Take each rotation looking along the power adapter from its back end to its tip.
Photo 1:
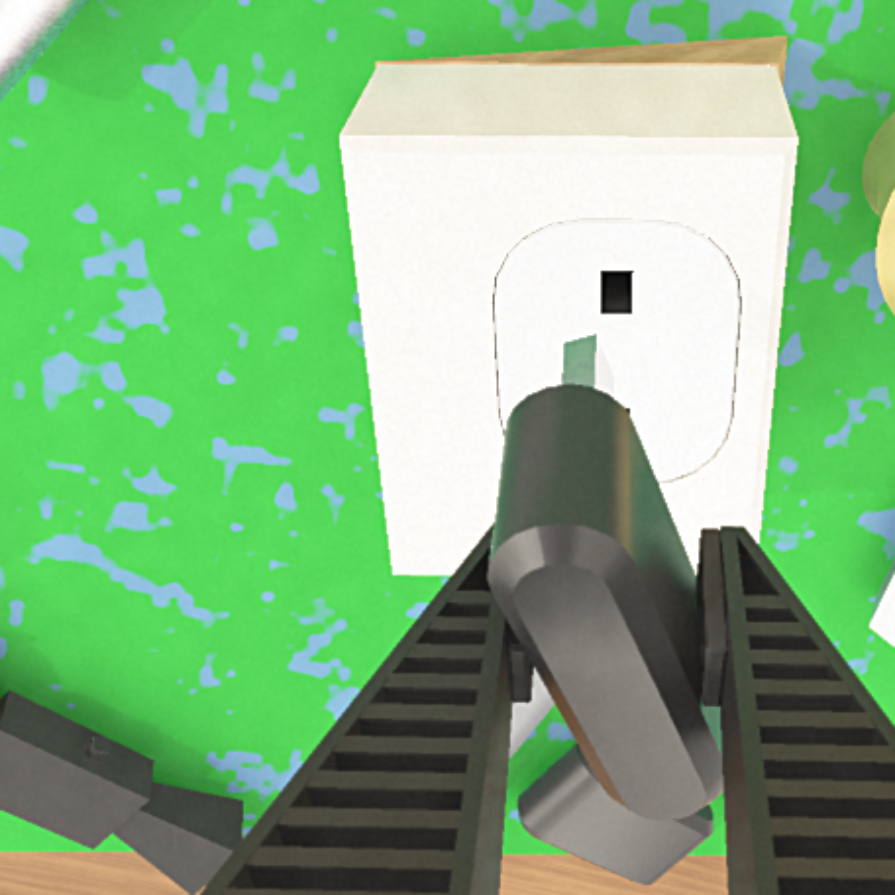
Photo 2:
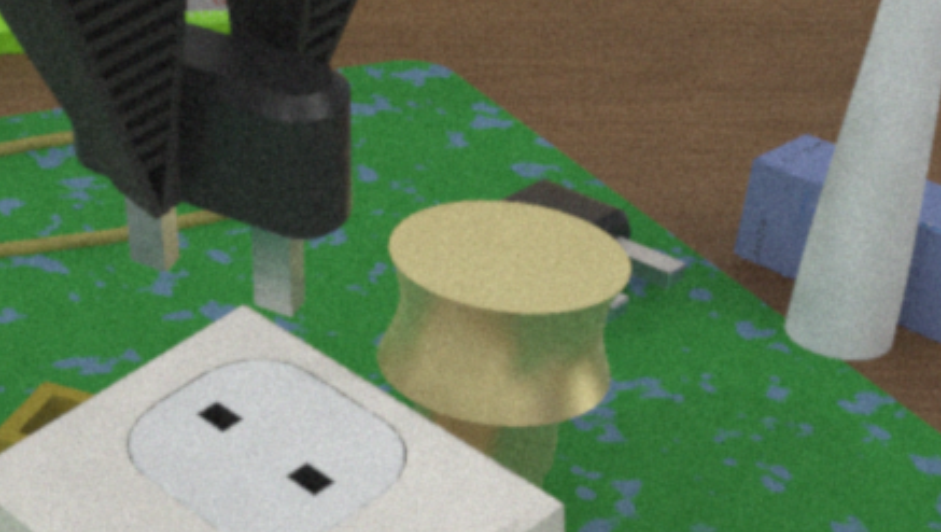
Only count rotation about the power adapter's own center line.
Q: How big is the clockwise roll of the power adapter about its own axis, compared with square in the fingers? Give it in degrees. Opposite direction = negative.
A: -19
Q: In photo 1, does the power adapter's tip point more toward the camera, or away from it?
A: Away
